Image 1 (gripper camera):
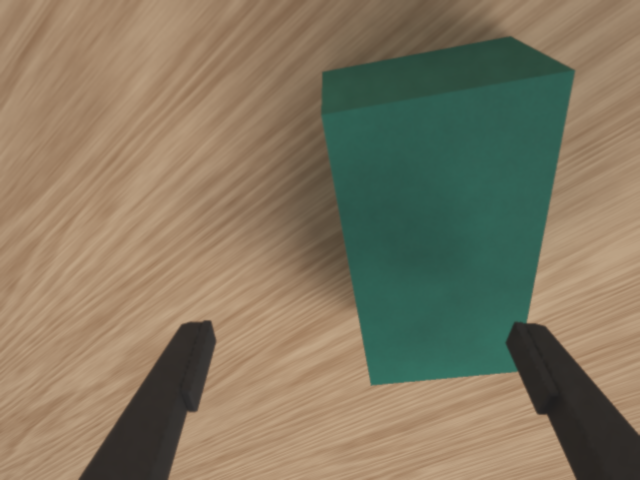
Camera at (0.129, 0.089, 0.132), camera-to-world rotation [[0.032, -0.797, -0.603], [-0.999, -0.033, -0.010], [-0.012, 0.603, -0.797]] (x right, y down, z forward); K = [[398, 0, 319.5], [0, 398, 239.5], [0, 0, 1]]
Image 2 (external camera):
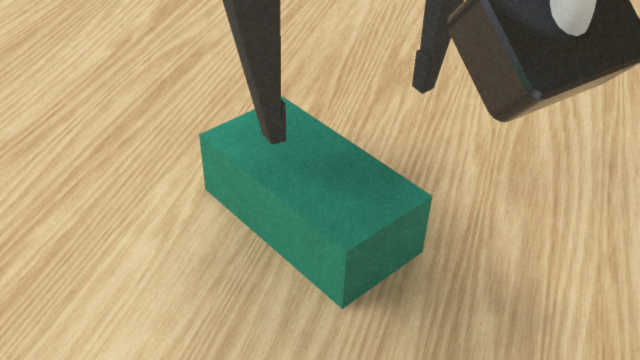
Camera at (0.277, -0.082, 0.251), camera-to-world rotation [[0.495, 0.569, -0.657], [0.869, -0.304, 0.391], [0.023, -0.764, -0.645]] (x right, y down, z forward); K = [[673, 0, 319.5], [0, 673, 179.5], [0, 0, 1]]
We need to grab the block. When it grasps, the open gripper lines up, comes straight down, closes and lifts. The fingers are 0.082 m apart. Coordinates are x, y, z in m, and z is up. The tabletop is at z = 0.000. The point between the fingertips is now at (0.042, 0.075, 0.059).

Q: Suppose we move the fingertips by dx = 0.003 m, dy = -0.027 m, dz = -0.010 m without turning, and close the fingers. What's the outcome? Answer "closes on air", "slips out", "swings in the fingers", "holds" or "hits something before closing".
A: closes on air

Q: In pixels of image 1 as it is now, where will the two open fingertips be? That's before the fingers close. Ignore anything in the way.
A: (310, 299) and (590, 300)

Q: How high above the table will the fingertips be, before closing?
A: 0.049 m

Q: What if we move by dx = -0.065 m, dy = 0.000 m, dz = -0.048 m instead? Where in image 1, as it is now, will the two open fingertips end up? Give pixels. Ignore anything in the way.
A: (254, 340) and (427, 341)

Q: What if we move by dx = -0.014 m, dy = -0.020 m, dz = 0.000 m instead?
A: (285, 363) and (558, 365)
